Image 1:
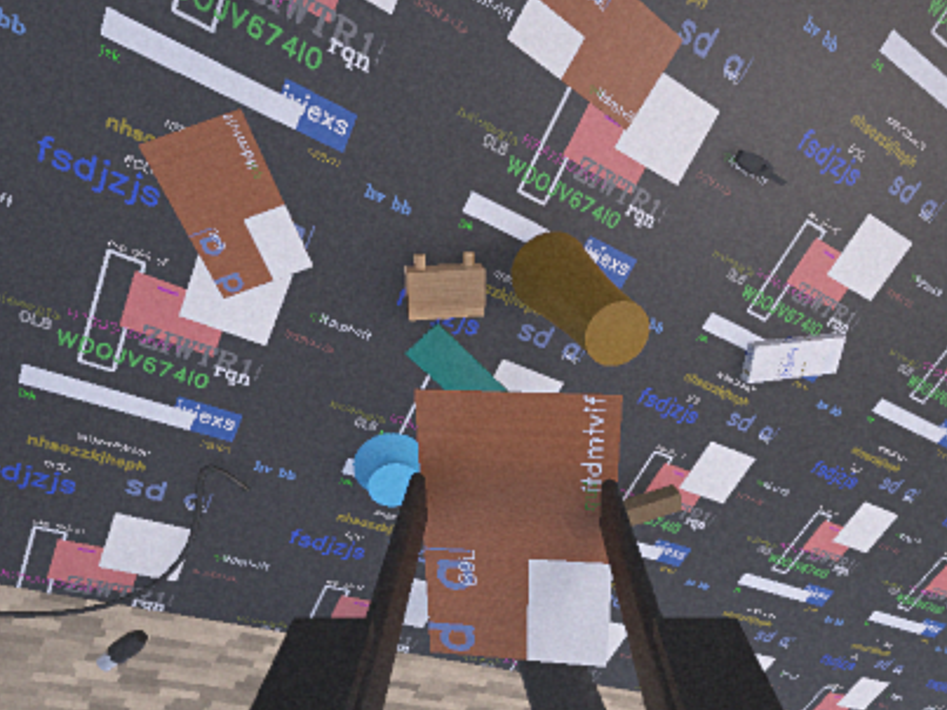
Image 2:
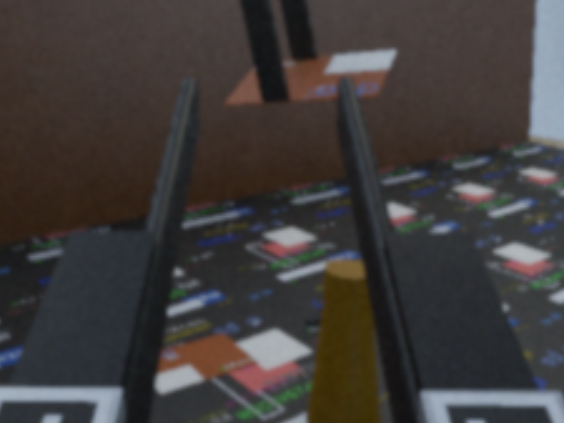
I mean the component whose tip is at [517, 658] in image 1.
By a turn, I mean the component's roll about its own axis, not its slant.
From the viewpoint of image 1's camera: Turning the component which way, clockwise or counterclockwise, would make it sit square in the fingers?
Counterclockwise
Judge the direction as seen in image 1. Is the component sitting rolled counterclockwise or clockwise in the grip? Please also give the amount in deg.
Clockwise, 6°
